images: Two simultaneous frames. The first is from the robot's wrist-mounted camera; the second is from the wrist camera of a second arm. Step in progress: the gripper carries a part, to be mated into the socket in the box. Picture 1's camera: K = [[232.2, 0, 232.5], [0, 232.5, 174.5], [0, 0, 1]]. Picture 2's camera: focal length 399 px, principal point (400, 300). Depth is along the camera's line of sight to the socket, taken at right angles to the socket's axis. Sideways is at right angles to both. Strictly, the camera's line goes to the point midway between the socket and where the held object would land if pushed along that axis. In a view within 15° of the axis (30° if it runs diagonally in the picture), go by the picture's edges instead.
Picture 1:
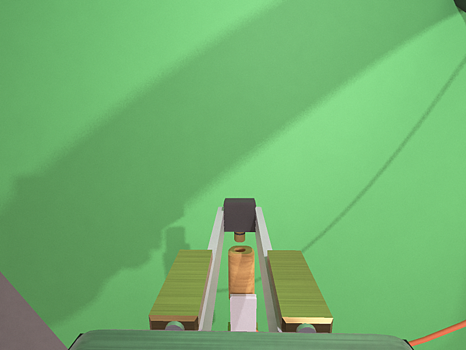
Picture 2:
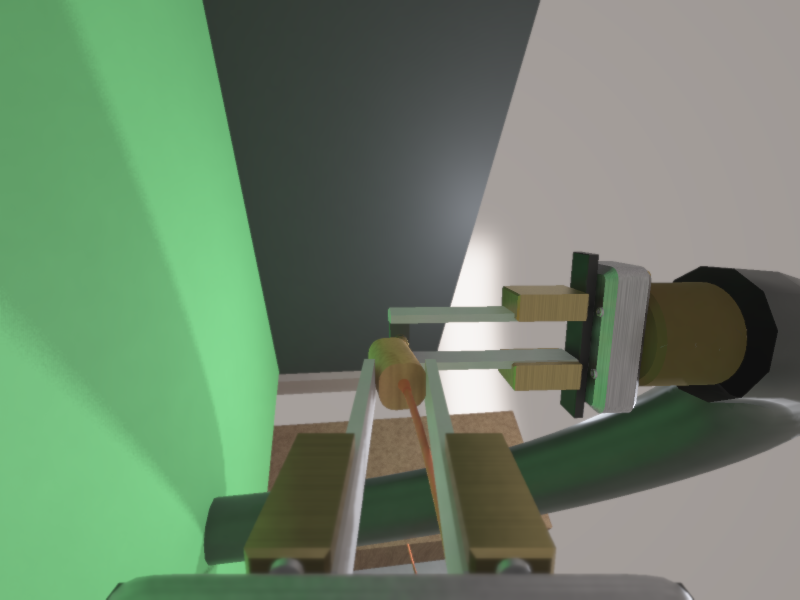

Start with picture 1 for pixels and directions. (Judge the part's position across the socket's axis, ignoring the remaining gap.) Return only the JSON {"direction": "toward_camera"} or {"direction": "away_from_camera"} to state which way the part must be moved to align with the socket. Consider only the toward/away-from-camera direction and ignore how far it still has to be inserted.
{"direction": "away_from_camera"}
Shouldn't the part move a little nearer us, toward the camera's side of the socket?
No
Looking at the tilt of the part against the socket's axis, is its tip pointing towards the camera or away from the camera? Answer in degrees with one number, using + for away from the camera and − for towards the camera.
8
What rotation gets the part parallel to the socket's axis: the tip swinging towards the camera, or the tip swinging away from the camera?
Towards
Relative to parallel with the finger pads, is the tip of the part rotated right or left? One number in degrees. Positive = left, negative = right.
0
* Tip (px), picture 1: (239, 239)
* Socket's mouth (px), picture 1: (239, 249)
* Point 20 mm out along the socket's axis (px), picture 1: (239, 223)
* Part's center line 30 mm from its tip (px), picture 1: (239, 200)
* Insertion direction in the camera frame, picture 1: [0.01, 1.00, 0.08]
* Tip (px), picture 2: (400, 346)
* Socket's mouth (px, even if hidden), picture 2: (388, 354)
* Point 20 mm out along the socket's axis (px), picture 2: (382, 342)
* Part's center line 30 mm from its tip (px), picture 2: (397, 330)
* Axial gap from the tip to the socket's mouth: 11 mm
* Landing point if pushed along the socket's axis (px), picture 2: (405, 353)
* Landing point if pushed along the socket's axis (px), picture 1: (239, 254)
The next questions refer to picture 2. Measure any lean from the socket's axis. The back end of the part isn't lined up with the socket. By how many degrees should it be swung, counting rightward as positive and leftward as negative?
-7°
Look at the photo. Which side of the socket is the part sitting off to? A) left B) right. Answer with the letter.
B
